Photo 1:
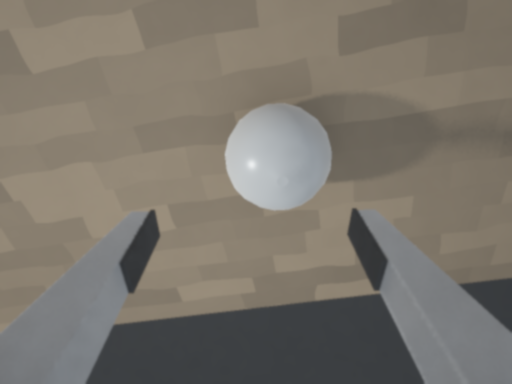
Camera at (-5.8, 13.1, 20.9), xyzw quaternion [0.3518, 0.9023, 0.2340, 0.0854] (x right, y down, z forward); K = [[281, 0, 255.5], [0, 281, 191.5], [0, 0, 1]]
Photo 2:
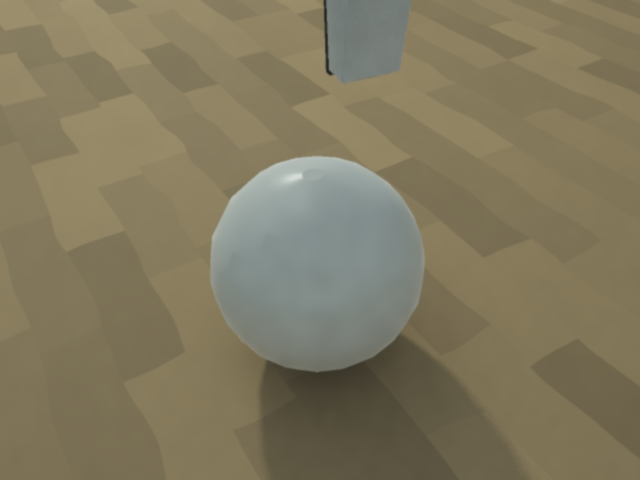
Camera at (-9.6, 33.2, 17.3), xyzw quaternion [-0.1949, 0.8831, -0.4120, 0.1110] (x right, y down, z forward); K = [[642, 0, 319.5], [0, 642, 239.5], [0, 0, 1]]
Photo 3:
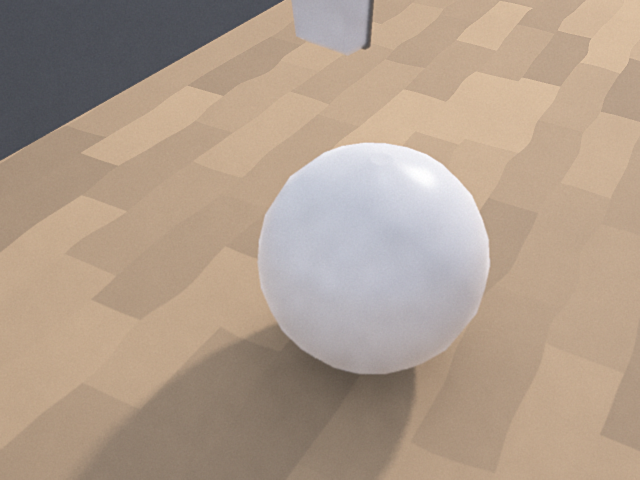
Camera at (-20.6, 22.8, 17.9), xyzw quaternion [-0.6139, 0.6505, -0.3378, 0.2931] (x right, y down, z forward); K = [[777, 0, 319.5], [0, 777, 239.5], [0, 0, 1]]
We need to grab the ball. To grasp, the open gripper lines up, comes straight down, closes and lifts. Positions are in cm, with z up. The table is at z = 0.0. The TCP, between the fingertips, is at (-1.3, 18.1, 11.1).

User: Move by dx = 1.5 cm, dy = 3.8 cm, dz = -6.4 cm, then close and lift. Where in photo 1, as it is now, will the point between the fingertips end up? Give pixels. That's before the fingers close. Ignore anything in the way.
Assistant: (275, 213)

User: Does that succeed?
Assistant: No.
